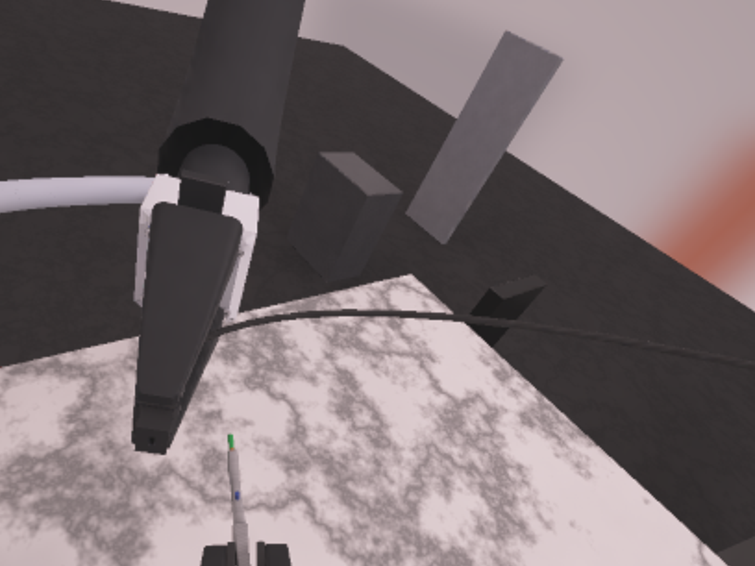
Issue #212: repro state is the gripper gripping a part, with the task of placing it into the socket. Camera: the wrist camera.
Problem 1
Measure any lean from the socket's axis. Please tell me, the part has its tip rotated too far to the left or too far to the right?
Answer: Too far to the left.
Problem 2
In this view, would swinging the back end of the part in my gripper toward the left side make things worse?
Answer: No
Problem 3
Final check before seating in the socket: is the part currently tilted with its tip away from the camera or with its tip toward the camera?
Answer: It is tilted with its tip 3° away from the camera.
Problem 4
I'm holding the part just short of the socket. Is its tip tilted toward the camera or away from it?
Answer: Away from the camera.
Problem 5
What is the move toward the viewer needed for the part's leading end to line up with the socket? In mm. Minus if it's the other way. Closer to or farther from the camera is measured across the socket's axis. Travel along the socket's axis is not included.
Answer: -21.3
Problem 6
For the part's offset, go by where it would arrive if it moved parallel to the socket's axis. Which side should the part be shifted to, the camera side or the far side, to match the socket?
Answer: The far side, 21.3 mm.
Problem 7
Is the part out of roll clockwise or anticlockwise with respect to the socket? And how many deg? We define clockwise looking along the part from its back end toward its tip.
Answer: Can't tell exactly from this view: probably between 11 degrees clockwise and 46 degrees anticlockwise. I'd look again from closer, or from another side.
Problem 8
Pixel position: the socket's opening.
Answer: (151, 441)
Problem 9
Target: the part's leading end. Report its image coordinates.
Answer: (230, 438)
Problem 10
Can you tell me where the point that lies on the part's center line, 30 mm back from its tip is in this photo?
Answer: (241, 547)
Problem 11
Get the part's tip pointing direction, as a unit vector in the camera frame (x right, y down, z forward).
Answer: [-0.16, -0.62, 0.77]
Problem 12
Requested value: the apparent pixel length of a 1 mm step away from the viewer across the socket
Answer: 2.0
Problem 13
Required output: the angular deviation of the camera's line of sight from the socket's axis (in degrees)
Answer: 55 degrees
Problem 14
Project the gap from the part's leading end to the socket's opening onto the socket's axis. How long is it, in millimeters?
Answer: 10.8 mm
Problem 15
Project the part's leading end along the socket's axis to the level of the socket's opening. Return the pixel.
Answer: (233, 407)
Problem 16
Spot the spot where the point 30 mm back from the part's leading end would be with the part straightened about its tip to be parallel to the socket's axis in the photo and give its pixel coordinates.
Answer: (219, 550)
